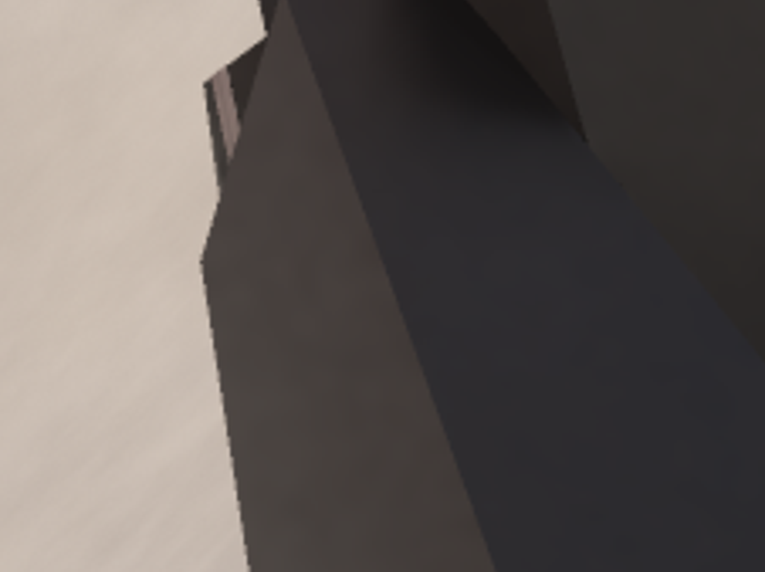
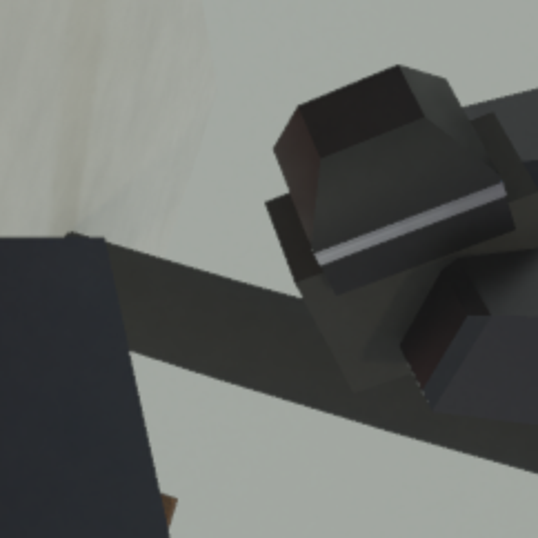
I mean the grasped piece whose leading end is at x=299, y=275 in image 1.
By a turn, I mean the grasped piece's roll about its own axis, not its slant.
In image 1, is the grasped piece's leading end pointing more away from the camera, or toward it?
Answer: Away
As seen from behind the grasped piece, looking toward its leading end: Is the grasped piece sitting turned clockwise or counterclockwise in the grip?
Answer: Counterclockwise
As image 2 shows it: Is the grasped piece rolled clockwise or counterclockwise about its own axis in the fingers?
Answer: Clockwise
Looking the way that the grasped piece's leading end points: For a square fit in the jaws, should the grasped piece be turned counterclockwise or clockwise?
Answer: Clockwise
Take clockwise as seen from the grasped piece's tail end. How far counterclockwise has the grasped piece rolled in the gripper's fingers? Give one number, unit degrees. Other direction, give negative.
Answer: 3.3
